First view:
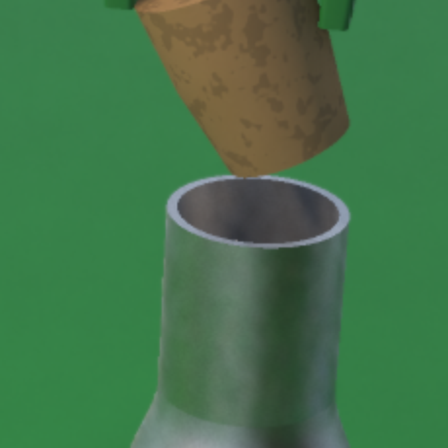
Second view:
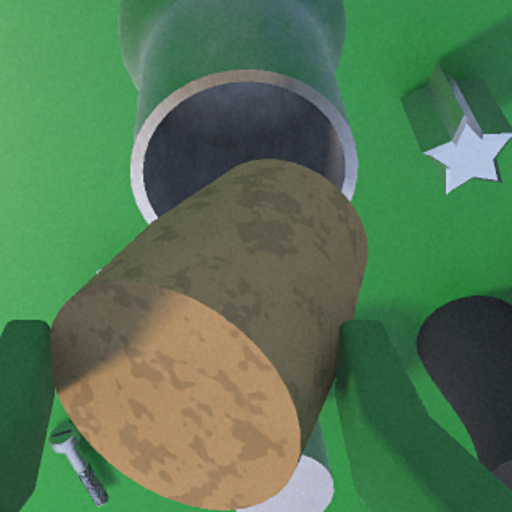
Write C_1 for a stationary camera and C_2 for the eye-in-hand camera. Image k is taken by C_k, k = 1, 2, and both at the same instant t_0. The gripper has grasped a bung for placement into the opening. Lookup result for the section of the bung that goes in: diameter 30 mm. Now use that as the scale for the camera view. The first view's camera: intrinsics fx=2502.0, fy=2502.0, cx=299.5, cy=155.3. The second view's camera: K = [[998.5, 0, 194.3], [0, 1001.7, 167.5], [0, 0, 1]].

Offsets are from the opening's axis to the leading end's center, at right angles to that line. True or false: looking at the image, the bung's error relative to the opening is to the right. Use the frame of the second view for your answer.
True
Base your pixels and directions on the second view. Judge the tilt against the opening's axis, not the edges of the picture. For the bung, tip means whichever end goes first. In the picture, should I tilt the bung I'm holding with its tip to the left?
Yes
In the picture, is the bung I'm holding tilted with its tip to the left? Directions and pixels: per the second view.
No
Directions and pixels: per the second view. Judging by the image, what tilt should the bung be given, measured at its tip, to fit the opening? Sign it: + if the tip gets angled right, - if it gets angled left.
-26°
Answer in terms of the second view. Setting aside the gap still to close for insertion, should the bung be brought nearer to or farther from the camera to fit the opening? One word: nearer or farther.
nearer
